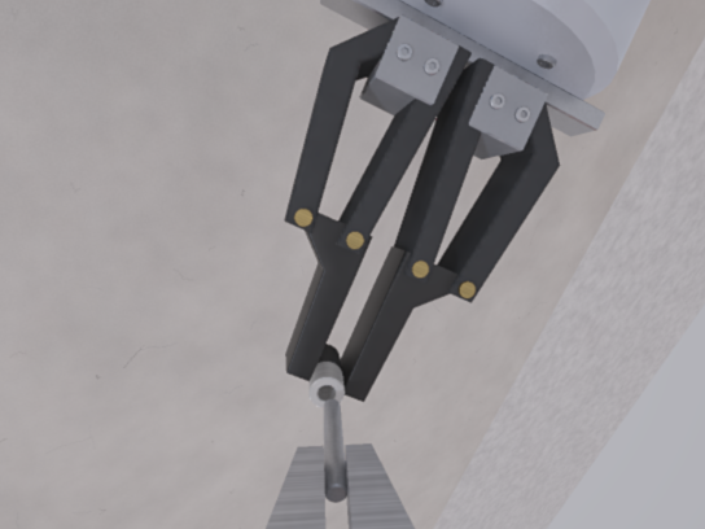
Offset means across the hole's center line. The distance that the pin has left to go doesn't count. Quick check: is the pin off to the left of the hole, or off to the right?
It's off to the right.
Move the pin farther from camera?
No
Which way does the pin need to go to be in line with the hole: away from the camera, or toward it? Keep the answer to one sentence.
It needs to go toward the camera.
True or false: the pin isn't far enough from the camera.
False
